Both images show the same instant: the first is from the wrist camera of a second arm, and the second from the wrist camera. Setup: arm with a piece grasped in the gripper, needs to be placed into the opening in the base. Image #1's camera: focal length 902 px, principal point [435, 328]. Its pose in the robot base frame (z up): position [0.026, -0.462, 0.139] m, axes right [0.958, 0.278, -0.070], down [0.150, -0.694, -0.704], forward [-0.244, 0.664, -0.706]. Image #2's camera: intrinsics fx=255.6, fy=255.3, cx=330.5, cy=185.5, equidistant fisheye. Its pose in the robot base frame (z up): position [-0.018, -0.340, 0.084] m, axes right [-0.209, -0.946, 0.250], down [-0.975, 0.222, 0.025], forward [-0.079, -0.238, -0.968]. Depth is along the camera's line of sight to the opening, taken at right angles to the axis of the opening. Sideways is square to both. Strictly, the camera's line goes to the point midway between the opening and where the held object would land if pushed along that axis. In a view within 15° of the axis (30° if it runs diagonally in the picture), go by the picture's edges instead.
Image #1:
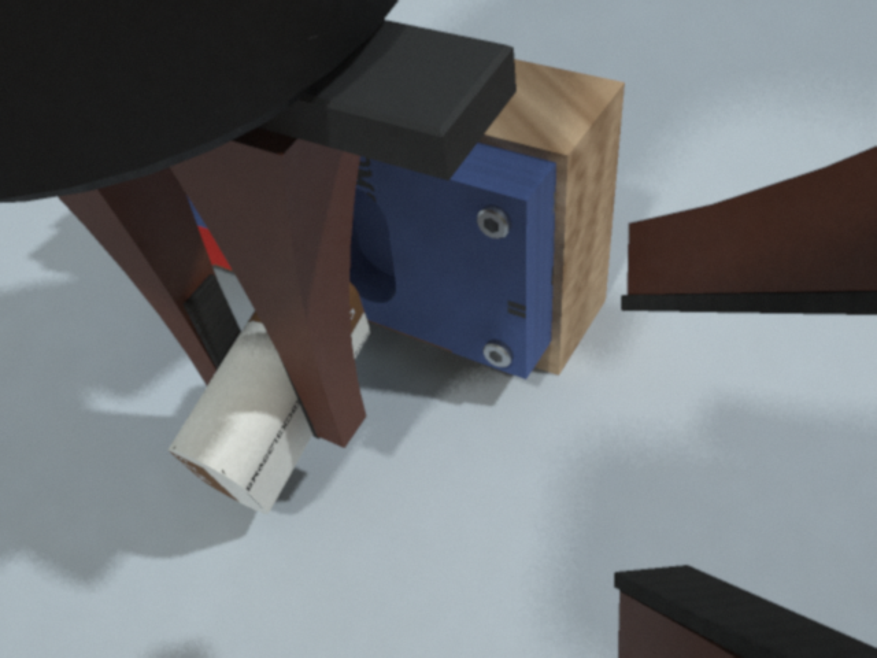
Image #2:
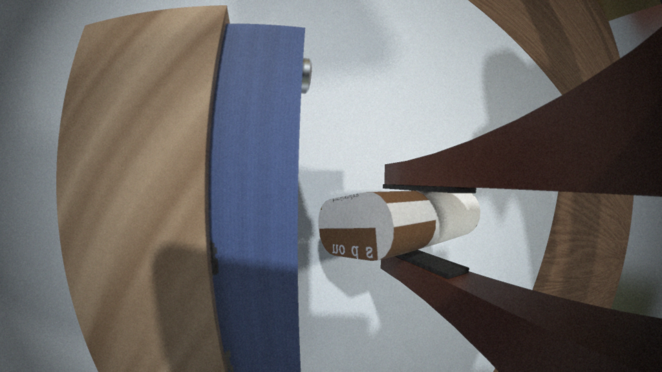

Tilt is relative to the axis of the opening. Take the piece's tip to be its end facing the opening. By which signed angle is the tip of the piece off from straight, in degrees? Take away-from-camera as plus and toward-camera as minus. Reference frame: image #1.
-14°
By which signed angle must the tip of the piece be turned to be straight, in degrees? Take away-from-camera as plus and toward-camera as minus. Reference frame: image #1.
+14°
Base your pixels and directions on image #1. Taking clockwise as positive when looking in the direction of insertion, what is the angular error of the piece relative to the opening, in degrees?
10°
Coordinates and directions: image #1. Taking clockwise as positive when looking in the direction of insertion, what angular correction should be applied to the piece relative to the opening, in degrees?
-10°
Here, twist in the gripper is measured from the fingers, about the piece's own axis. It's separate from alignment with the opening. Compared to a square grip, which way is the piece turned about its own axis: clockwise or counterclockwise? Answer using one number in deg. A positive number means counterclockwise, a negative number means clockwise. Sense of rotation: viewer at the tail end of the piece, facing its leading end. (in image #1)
-10
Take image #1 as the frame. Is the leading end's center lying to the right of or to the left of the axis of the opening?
Right
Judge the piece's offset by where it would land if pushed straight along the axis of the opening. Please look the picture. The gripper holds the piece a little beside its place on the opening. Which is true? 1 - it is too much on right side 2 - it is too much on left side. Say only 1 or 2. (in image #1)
1
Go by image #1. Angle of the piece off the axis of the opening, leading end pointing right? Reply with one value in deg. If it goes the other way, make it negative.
-11
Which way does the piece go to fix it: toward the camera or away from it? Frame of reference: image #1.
Away from the camera, 1.5 mm.
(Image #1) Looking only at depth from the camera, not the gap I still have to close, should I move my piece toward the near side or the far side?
Toward the far side.
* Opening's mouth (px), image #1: [359, 246]
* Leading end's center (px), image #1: [329, 297]
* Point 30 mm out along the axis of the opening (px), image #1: [263, 349]
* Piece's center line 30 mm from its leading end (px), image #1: [244, 443]
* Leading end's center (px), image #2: [348, 227]
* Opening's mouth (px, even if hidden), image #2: [285, 241]
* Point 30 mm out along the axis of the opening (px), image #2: [408, 235]
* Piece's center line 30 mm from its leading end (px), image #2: [428, 216]
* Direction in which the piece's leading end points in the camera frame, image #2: [-0.85, 0.01, -0.53]
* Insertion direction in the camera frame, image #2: [-0.97, -0.01, -0.25]
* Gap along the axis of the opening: 14.2 mm
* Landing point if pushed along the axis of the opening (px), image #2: [285, 228]
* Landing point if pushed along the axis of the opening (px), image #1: [372, 251]
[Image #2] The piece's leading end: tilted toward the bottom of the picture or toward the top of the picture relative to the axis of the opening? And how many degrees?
Down, 4 degrees
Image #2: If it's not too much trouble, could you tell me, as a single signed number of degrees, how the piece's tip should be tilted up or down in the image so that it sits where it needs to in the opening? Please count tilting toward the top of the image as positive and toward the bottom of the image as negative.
+4°
